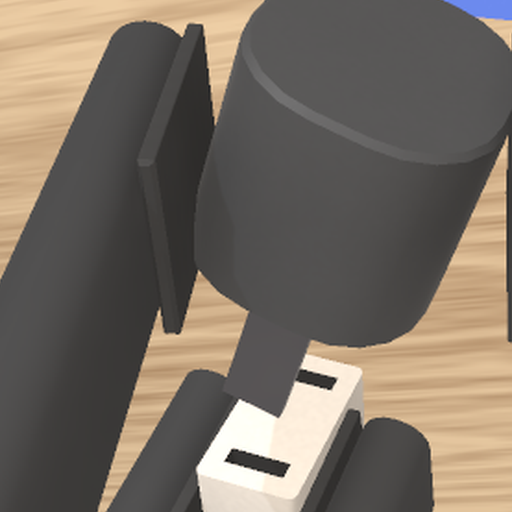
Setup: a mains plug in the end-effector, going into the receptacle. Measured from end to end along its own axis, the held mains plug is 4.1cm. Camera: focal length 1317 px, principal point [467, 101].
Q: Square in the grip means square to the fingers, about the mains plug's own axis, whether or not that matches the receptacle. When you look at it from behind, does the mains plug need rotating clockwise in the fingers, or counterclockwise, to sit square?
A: counterclockwise

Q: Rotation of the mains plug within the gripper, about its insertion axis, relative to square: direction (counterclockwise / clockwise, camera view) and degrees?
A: clockwise, 17°

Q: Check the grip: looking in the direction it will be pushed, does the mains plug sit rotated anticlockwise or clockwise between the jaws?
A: It sits rotated clockwise between the jaws.

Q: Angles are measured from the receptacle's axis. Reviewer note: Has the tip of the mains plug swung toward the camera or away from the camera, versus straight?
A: The tip has swung 6° away from the camera.

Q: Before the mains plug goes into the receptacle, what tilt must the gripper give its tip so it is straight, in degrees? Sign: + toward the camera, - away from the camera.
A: +6°

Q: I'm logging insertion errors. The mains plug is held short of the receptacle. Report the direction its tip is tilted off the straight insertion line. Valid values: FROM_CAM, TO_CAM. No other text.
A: FROM_CAM

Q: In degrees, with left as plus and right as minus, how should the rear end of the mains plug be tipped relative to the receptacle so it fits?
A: +17°

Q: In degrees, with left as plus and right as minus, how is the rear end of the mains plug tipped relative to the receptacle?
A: -17°
